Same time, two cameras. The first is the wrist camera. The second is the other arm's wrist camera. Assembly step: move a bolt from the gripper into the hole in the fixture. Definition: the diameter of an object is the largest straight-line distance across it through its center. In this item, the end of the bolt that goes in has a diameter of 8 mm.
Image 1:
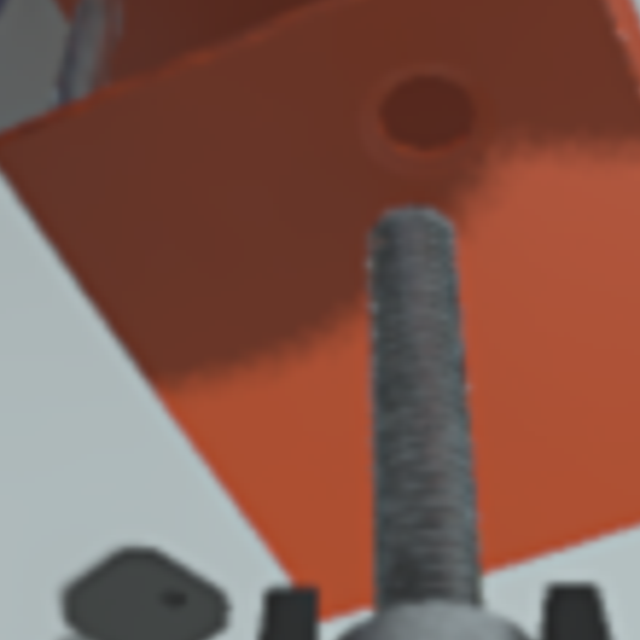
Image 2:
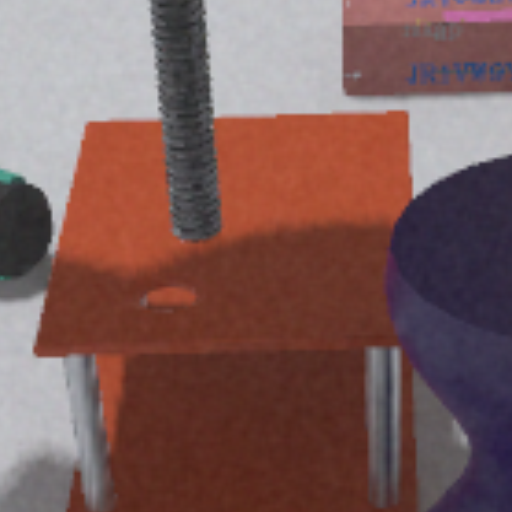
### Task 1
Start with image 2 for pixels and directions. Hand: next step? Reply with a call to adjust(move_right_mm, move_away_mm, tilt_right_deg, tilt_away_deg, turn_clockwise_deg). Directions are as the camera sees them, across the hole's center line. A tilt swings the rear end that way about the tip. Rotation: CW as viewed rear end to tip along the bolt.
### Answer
adjust(-5.5, -6.3, 0, 0, 0)
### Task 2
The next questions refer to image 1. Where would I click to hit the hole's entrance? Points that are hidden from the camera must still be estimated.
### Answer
(427, 122)
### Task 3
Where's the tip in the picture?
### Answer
(411, 238)
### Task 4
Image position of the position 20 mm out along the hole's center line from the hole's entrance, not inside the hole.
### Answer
(437, 262)
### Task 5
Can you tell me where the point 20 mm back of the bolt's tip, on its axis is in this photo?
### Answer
(419, 392)
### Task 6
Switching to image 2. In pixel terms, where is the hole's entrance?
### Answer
(167, 291)
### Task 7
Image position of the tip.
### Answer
(197, 230)
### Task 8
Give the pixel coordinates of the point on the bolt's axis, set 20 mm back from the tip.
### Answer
(186, 105)
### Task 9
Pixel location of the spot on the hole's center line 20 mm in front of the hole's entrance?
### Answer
(154, 169)
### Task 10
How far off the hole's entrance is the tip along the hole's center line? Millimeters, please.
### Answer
6.3 mm
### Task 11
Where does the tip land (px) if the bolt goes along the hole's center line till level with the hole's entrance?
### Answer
(200, 267)
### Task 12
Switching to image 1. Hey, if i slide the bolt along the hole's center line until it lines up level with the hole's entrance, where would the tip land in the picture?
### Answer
(409, 197)
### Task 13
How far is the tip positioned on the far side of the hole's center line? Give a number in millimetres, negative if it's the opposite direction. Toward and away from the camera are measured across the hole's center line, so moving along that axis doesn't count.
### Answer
8.1
